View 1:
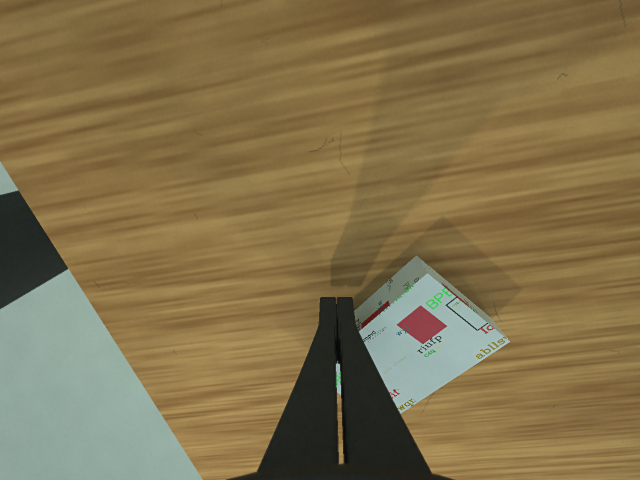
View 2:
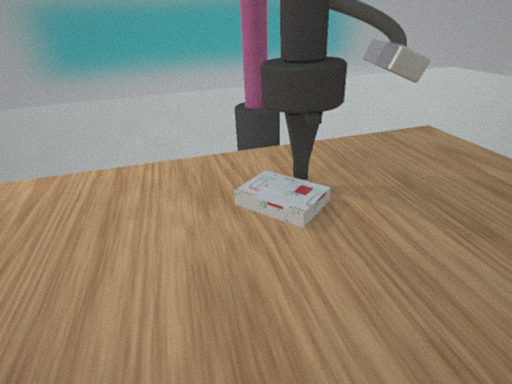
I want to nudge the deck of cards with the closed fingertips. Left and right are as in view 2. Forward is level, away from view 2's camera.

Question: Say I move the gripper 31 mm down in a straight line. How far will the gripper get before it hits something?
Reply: About 12 mm
